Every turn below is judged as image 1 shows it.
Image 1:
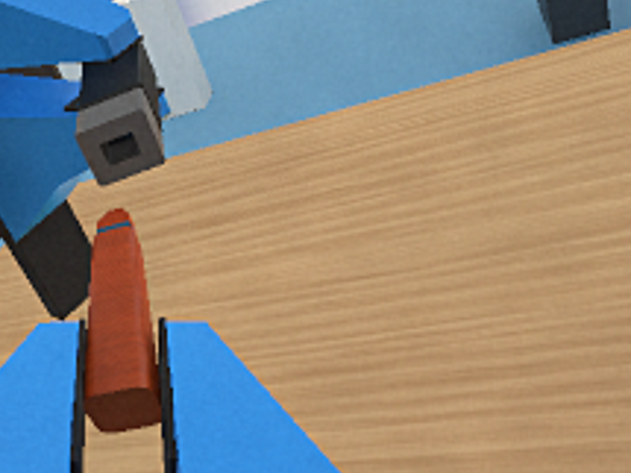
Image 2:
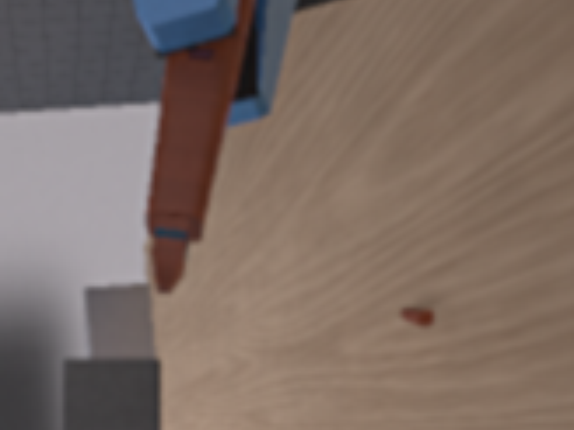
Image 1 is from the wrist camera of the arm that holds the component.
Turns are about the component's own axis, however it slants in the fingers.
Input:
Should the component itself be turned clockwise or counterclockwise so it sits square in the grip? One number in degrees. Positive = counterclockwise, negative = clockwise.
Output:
-18
